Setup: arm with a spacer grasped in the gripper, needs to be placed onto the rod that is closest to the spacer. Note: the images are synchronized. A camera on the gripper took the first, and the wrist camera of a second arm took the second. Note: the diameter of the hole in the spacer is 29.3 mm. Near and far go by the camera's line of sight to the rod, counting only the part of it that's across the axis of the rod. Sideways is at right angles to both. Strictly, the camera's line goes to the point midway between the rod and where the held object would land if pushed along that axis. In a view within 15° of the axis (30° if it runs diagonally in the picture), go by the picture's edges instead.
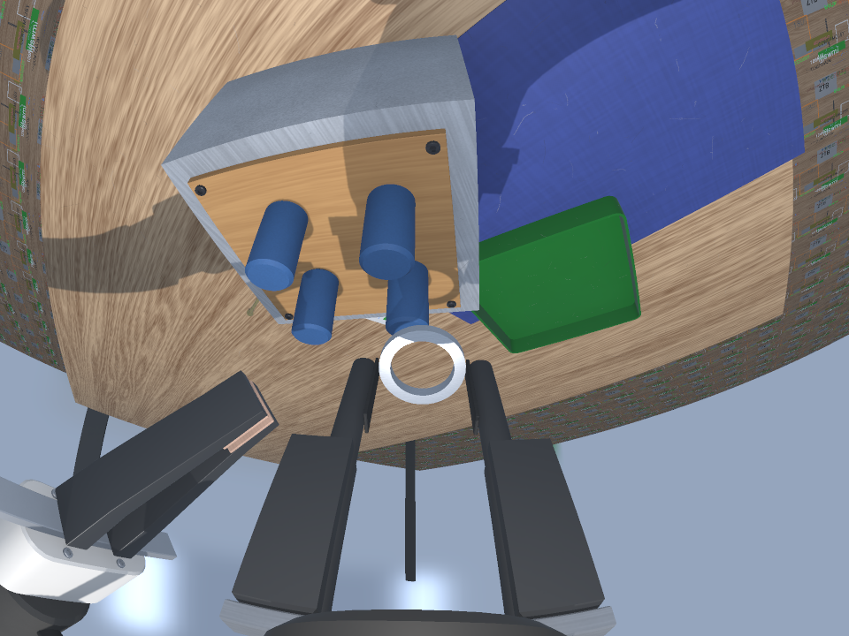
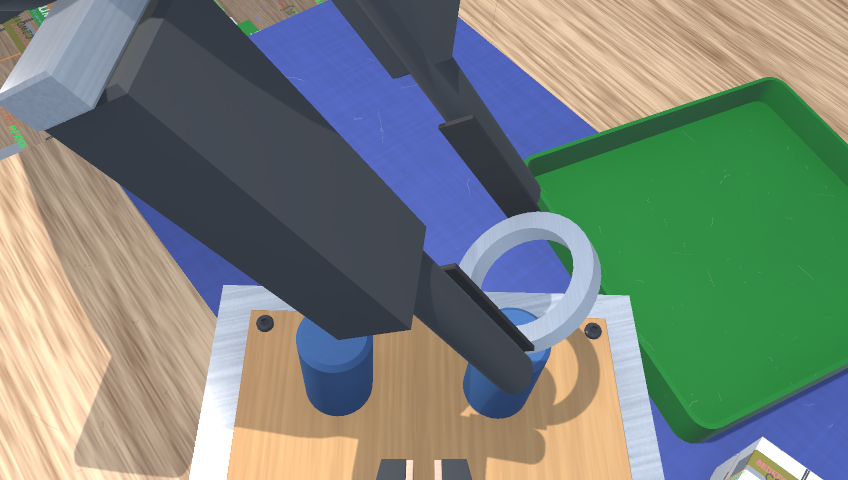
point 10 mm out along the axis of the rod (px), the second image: x=521, y=322
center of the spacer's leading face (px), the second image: x=528, y=286

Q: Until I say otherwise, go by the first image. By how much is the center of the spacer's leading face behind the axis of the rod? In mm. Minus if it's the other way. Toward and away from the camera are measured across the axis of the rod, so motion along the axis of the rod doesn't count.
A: 0.3
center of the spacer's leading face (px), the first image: x=422, y=362
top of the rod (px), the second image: x=514, y=338
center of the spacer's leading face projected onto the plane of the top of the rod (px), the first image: x=422, y=331
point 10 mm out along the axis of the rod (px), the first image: x=406, y=349

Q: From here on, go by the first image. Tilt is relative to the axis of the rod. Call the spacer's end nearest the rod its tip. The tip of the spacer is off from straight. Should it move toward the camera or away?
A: toward
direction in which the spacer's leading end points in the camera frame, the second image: [0.50, 0.52, 0.69]
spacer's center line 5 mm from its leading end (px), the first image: x=422, y=368
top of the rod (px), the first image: x=407, y=330
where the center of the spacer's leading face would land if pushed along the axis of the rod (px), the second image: x=517, y=315
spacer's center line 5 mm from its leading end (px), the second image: x=521, y=277

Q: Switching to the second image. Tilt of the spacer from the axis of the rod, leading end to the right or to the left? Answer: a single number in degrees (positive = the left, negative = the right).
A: -32
